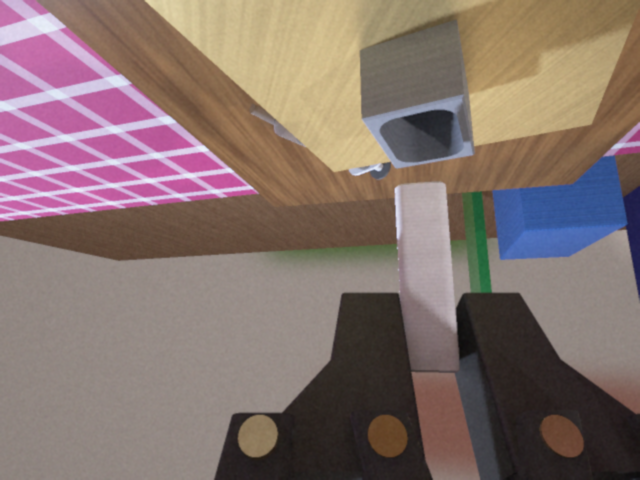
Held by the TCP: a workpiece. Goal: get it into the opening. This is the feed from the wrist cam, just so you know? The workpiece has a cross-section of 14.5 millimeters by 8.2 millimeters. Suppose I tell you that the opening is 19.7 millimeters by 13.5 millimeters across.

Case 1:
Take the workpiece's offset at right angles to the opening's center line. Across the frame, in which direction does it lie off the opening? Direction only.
left
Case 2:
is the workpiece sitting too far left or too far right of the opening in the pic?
too far left
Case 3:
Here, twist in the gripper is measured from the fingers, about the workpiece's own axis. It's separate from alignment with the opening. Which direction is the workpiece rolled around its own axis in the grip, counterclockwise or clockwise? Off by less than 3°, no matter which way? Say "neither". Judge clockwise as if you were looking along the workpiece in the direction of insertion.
counterclockwise
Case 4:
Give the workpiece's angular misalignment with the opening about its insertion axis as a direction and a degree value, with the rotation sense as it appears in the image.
clockwise 14 deg
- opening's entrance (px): (423, 139)
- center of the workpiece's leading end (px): (418, 196)
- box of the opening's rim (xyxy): [380, 109, 464, 162]
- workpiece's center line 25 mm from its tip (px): (426, 337)
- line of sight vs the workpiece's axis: 71°
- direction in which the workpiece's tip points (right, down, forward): [0.00, -0.97, 0.22]
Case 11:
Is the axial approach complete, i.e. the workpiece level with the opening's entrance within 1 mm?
no
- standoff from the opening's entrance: 11.5 mm
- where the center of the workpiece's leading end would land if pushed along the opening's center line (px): (414, 138)
